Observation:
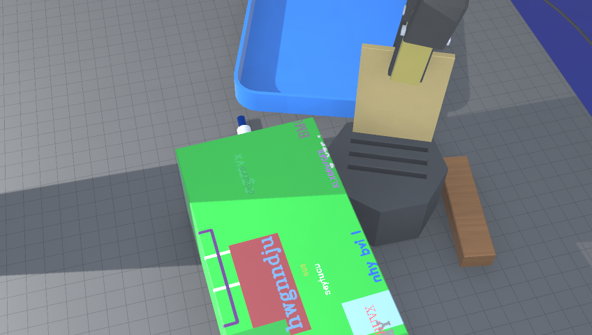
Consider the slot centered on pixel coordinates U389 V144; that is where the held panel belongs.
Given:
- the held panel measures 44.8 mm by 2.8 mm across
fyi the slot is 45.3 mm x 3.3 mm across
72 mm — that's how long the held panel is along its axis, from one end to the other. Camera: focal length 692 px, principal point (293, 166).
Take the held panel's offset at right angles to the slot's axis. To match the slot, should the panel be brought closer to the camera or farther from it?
Farther

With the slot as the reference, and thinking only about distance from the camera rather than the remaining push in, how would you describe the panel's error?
Closer to the camera than the target

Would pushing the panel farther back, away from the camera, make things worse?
No

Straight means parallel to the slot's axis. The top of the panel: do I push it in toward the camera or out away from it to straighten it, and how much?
Out away from the camera, 6 degrees
